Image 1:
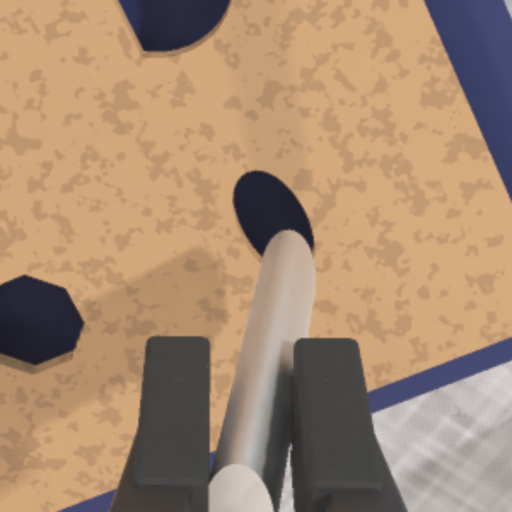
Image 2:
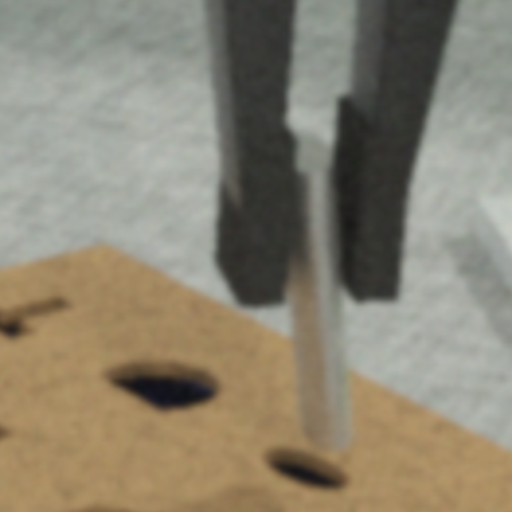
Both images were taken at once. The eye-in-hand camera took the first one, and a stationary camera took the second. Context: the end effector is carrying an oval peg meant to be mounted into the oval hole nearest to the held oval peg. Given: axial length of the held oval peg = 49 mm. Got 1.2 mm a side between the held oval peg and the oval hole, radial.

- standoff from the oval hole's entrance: 9.3 mm
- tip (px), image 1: (287,280)
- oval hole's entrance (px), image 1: (273,225)
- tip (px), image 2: (325,426)
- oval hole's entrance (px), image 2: (305,468)
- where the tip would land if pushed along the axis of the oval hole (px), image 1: (285,250)
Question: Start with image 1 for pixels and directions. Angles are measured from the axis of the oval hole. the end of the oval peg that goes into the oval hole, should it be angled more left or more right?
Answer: left
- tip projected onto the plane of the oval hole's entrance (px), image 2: (322,478)
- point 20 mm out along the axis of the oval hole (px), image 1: (277,290)
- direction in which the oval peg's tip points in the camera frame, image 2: [0.13, 0.83, 0.54]
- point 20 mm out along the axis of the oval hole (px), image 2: (312,357)
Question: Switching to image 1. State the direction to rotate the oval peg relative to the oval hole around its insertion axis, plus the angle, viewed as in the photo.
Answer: counterclockwise, 25°
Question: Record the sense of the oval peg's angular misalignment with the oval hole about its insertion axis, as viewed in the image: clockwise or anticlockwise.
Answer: clockwise
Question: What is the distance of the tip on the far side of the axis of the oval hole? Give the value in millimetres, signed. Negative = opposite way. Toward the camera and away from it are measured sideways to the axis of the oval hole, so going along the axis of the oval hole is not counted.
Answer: 4.3
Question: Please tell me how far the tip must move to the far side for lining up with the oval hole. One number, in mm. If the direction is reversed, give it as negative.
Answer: -4.3
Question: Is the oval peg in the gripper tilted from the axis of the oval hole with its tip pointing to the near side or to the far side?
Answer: near side
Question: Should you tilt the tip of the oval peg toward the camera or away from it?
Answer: away
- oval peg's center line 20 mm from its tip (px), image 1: (271,364)
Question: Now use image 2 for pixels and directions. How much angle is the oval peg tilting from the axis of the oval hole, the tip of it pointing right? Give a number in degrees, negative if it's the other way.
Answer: 7
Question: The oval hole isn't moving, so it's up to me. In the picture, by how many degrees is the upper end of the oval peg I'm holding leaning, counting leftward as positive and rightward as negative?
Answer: 7°
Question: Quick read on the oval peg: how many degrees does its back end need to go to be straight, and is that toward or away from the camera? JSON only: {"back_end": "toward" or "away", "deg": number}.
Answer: {"back_end": "away", "deg": 6}
